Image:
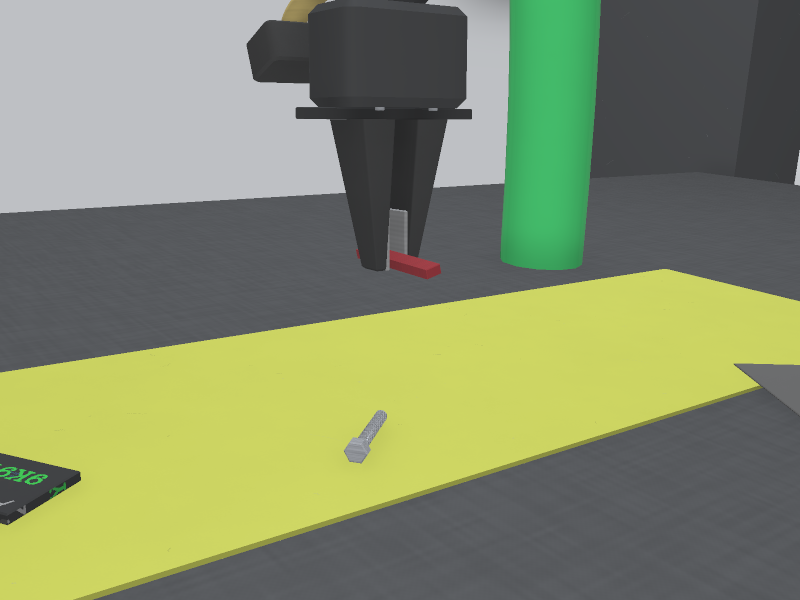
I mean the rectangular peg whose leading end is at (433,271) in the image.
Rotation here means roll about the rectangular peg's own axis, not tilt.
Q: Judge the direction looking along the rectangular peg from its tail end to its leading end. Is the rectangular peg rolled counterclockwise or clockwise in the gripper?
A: Clockwise
